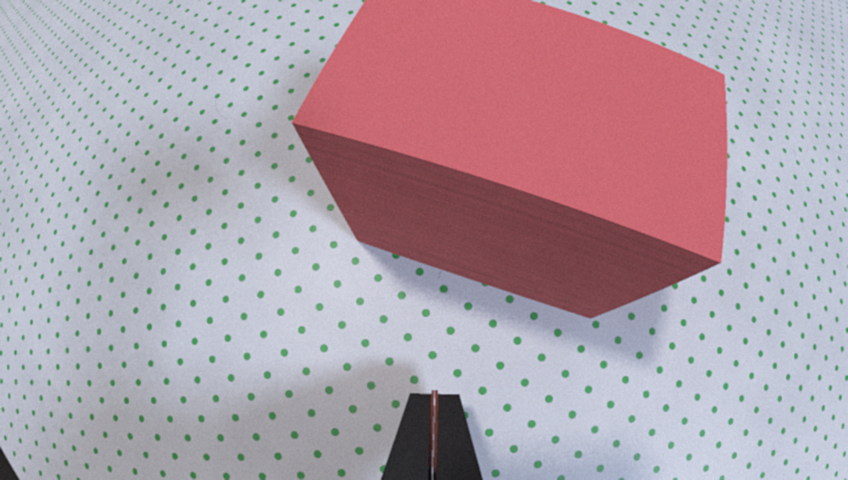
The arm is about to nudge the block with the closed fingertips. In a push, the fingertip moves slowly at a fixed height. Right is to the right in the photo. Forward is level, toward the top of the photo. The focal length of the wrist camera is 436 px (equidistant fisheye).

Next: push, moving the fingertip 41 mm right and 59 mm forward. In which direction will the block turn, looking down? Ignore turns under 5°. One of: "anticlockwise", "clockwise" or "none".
anticlockwise

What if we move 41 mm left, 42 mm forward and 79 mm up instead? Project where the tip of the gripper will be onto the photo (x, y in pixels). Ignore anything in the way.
(172, 157)
